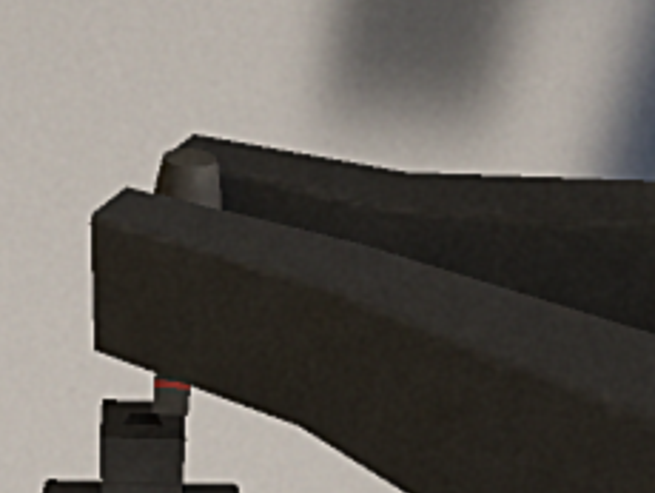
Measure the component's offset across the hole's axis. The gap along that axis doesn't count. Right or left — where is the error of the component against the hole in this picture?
Right

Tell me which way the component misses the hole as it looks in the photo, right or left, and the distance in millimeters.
Right, 3.2 millimeters

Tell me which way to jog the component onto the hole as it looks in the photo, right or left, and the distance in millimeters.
Left, 3.2 millimeters

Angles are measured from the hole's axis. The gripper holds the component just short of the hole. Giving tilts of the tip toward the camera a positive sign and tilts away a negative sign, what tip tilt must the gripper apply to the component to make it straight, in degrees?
-2°

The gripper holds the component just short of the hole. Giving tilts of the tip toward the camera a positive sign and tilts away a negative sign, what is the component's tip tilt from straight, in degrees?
+2°
